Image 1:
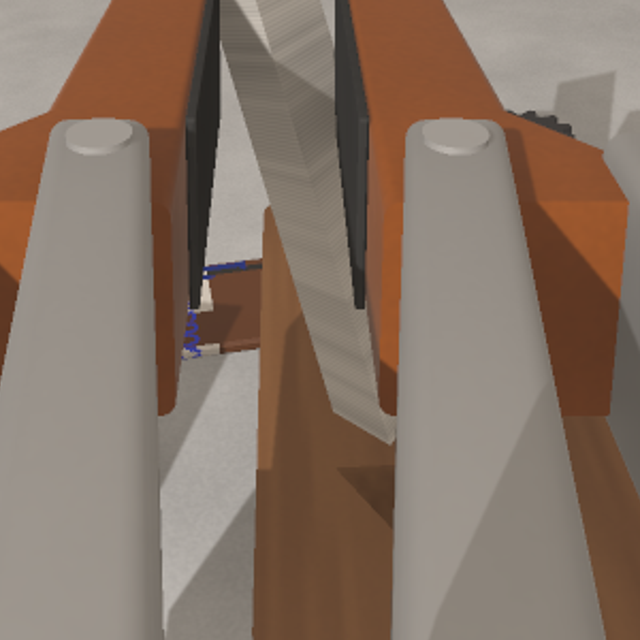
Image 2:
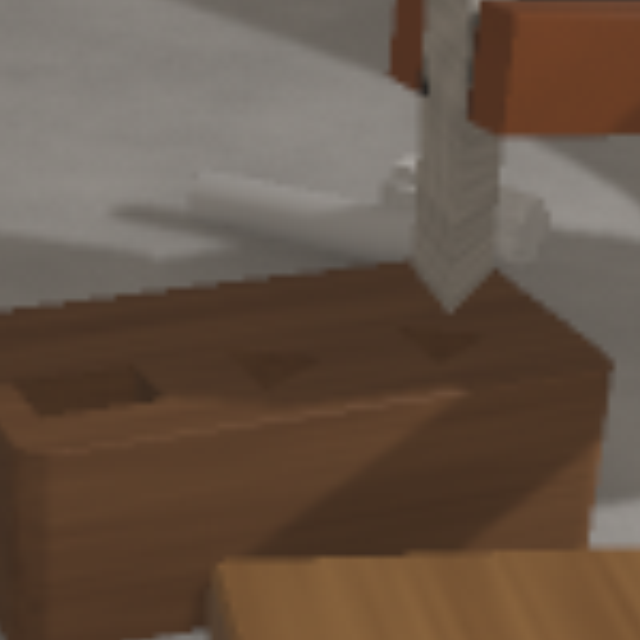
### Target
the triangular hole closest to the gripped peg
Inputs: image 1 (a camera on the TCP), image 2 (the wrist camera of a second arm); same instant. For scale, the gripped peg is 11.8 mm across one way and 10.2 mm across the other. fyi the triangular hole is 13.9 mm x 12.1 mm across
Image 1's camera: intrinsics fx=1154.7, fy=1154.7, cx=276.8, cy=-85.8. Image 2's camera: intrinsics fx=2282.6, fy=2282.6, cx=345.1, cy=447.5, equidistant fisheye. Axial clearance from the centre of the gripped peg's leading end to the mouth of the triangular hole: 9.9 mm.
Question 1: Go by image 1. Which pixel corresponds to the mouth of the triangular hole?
(399, 490)
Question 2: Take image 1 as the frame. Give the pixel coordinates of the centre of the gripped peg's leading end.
(386, 412)
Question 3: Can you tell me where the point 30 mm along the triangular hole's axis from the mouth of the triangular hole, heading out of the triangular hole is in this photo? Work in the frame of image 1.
(390, 242)
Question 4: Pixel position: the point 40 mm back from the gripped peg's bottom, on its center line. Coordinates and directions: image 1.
(279, 60)
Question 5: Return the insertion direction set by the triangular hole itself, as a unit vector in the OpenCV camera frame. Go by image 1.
[0.06, 0.97, 0.23]
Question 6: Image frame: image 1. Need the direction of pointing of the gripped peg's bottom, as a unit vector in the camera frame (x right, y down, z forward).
[0.29, 0.96, 0.05]
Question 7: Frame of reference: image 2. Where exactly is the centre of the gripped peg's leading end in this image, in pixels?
(451, 283)
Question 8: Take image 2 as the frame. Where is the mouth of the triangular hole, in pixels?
(440, 342)
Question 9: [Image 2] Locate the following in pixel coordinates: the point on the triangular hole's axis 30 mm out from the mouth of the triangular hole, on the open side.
(459, 150)
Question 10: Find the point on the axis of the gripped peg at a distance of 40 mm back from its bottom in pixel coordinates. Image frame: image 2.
(466, 54)
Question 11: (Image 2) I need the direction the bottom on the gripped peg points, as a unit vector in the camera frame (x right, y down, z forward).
[-0.02, 0.72, 0.69]
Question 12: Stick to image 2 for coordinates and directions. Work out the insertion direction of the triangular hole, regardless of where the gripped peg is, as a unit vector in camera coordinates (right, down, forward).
[-0.07, 0.89, 0.45]
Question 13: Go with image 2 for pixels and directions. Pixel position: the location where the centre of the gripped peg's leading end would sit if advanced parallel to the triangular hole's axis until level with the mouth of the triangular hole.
(444, 345)
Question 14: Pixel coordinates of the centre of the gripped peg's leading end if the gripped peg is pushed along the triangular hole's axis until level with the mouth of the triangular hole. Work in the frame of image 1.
(389, 491)
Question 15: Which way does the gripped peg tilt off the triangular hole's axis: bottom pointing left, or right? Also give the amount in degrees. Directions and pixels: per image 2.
Right, 1.6°
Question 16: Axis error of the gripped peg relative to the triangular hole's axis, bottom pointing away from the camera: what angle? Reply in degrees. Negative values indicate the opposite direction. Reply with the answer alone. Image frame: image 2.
+16.7
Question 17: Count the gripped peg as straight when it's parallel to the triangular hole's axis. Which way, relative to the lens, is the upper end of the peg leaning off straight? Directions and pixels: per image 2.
Toward the lens
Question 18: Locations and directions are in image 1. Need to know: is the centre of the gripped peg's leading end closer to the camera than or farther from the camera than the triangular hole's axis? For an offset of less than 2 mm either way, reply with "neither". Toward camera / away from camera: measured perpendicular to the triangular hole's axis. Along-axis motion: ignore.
neither
